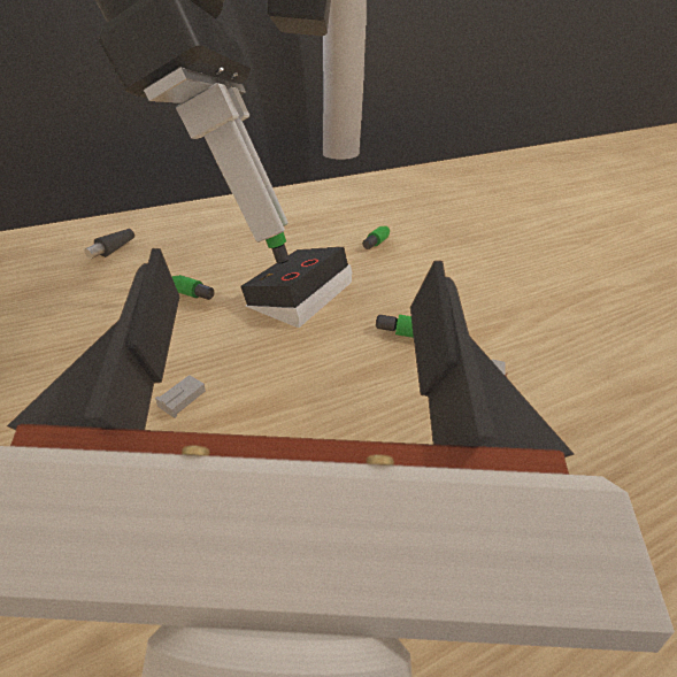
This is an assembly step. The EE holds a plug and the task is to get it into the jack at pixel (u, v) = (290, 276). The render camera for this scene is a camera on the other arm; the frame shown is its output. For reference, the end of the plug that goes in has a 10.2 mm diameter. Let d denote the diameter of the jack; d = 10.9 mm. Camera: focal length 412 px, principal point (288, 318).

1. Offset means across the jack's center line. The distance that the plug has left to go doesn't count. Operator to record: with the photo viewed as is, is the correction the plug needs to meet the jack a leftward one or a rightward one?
Rightward
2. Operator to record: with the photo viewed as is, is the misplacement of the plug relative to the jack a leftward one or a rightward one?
Leftward
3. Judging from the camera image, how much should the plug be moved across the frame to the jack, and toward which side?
1.9 mm toward the right
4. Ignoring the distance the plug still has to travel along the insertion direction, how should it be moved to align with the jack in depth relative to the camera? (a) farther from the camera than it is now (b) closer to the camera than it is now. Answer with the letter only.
b
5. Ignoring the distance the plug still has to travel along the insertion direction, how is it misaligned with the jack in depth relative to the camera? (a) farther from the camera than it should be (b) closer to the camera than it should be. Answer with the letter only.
a
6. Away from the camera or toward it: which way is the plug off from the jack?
away
